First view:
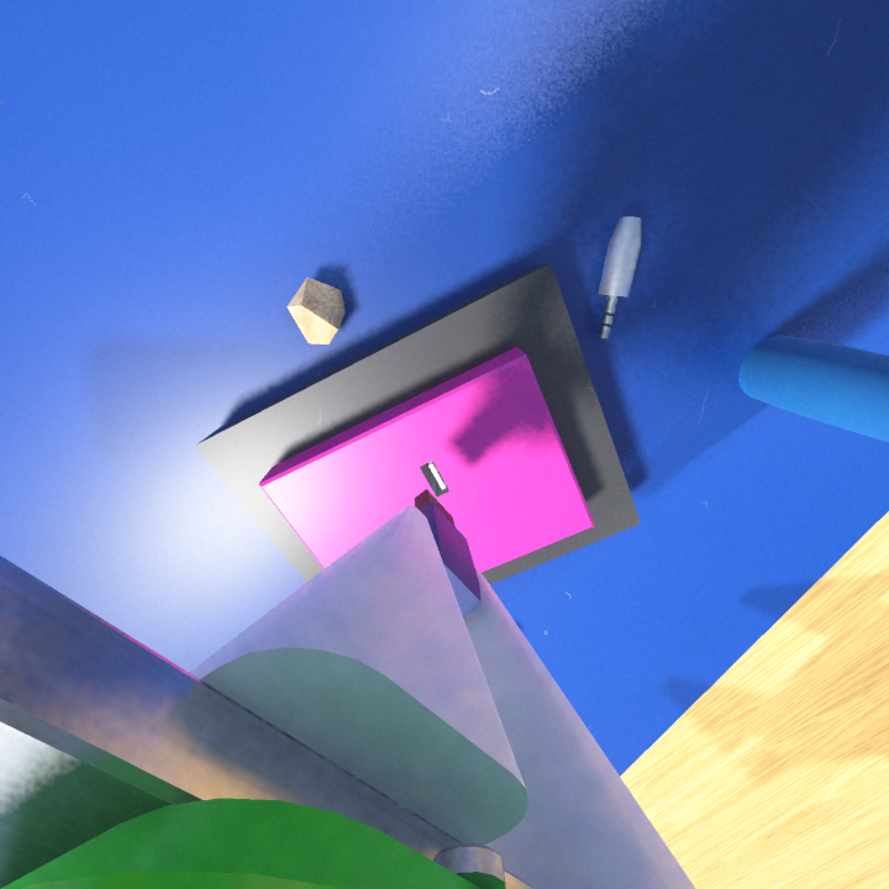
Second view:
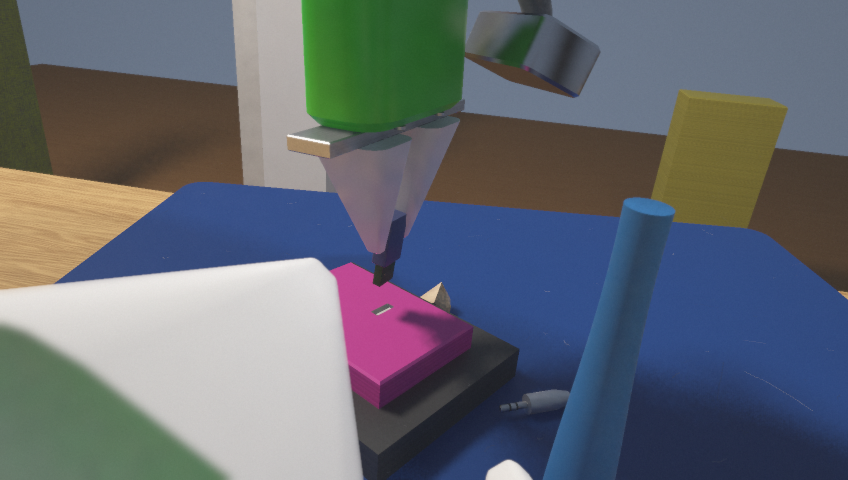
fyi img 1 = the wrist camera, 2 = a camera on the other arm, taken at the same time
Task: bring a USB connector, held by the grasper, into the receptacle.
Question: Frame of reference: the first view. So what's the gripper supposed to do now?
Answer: Swing the USB connector's tail end 4° to the left and 5° away from the viewer, pivoting on its tip. Roll it 12° clockwise, as seen from its tail end. Shift the USB connector 0.6 mm to the right. Then push it straight in.
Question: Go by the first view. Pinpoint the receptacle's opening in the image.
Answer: (434, 479)
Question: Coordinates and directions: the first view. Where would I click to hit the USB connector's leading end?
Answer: (433, 508)
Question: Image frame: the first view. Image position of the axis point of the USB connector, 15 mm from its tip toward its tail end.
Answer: (438, 536)
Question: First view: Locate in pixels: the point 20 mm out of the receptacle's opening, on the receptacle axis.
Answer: (436, 513)
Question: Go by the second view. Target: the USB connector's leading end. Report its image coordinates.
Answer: (382, 281)
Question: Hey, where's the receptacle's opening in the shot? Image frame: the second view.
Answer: (382, 309)
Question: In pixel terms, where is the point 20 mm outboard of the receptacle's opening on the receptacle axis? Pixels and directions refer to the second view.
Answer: (384, 274)
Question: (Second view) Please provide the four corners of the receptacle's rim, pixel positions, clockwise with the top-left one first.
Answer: (370, 311), (387, 303), (394, 306), (377, 315)
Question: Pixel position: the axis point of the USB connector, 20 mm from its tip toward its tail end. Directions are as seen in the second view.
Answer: (388, 245)
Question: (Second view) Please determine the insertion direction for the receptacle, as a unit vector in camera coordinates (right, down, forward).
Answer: [-0.07, 0.91, 0.42]
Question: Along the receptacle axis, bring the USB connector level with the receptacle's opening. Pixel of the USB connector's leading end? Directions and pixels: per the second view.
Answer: (381, 308)
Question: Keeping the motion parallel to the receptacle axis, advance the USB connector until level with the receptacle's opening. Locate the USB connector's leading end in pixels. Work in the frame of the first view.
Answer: (433, 480)
